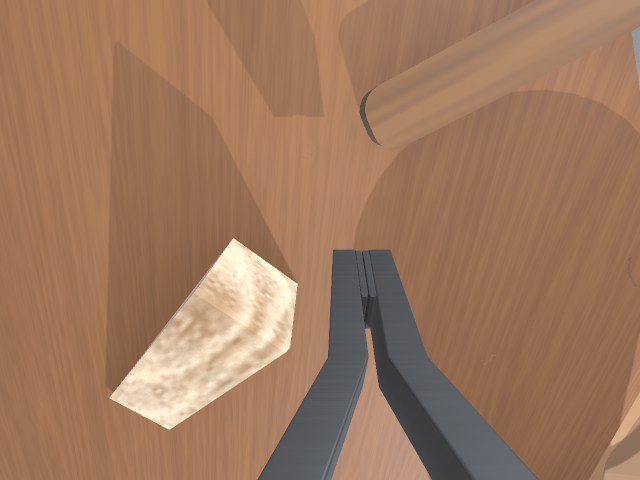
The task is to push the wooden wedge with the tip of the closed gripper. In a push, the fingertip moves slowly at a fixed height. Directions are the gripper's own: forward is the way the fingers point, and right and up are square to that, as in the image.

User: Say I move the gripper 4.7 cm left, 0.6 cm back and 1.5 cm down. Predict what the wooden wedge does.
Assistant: It slides, and turns counterclockwise by about 15° (seen from above).

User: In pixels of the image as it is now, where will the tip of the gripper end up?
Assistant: (190, 319)

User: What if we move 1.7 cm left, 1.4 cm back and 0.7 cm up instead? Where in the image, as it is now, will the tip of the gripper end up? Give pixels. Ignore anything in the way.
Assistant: (291, 293)
